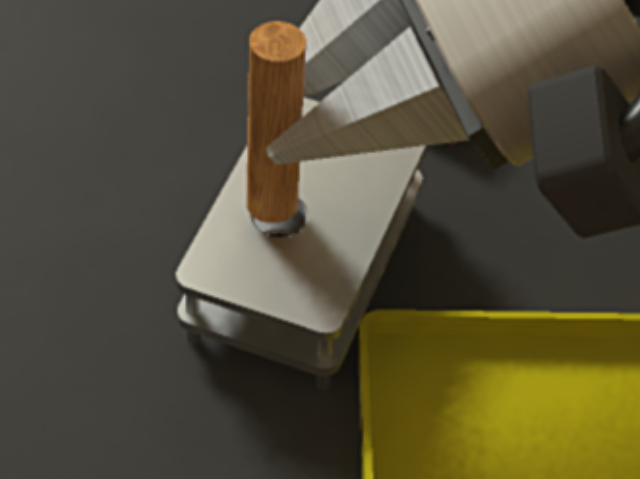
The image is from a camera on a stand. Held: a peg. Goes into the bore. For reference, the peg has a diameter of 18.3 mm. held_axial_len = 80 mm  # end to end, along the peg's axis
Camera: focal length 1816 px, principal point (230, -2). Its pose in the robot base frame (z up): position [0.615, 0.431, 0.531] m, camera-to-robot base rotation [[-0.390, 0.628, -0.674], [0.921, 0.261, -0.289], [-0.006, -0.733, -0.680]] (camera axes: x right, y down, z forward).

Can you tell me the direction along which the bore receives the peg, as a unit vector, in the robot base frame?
[0.00, 0.00, -1.00]

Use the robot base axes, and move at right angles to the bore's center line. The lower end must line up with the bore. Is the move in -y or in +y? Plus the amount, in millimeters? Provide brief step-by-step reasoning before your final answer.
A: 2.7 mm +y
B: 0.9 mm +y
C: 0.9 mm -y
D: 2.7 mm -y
Move right ≈ 2.8 mm, along [-0.36, 0.93, 0.00]
Move away from the camera ≈ -0.4 mm, along [-0.93, -0.36, 0.00]
y: 2.8 × 0.93 + -0.4 × -0.36 = 2.7 mm
=> A

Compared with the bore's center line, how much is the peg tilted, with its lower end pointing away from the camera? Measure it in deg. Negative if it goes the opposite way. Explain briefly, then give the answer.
Lower end at (272, 203)
50 mm back along its center line: (275, 105)
If it were straight, that would be at (273, 105)
The difference has a component of 0.5 px toward the camera
At about 2.16 px/mm, that's 0.5 / 2.16 = 0.2 mm
Its rear end leans asin(0.2 / 50) = 0° that way
=> 0

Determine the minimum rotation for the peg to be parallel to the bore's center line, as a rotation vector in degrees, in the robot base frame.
[1, 0, 0]

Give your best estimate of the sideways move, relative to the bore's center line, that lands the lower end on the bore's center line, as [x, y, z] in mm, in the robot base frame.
[-0.7, 2.8, 0.0]

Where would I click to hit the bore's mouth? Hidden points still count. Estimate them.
(279, 214)

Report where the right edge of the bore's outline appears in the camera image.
(306, 215)

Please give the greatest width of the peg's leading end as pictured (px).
52 px

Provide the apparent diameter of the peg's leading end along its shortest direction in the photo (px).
39 px

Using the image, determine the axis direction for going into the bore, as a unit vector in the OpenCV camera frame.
[0.01, 0.73, 0.68]

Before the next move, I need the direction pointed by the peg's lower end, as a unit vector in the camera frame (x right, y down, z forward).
[-0.01, 0.73, 0.68]

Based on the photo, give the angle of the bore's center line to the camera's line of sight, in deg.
40°

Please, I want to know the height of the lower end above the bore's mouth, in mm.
5.6 mm

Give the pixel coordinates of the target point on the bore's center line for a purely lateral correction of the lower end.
(280, 204)

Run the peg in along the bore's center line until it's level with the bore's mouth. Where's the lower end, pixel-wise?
(271, 213)

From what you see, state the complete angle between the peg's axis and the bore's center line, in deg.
1°
